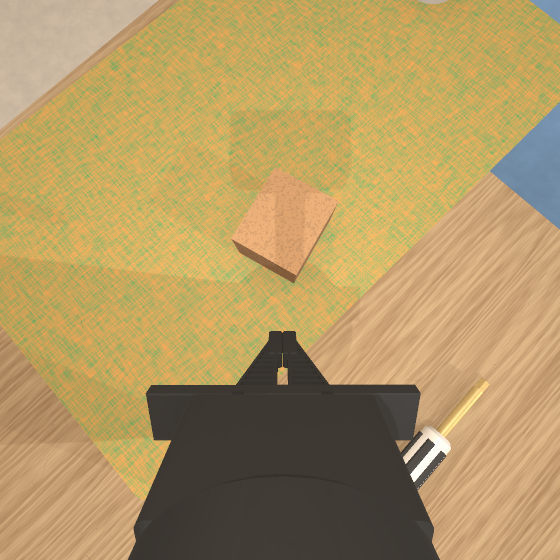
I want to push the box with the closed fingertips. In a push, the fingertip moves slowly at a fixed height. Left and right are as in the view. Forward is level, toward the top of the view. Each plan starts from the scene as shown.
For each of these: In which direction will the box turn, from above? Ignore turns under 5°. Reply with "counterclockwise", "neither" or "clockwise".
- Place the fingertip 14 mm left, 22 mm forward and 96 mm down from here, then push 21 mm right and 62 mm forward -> counterclockwise
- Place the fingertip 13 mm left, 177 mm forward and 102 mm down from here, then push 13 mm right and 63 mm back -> neither
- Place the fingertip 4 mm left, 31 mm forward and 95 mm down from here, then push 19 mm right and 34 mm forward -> counterclockwise
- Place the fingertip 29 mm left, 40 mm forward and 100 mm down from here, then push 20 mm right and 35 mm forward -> neither
